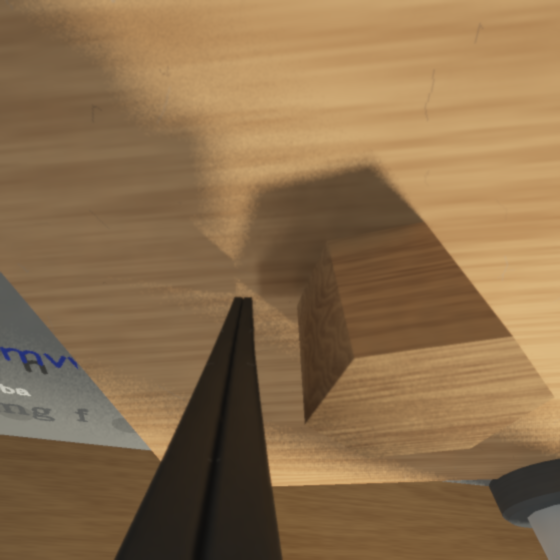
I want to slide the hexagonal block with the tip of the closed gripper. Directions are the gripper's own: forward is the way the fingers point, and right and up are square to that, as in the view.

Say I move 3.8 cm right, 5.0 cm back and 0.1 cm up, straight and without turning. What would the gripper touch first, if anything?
The hexagonal block

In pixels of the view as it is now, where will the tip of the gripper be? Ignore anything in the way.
[421, 496]

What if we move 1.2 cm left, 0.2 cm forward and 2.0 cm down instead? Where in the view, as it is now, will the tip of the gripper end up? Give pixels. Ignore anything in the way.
[215, 347]

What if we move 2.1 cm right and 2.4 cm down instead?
[304, 356]
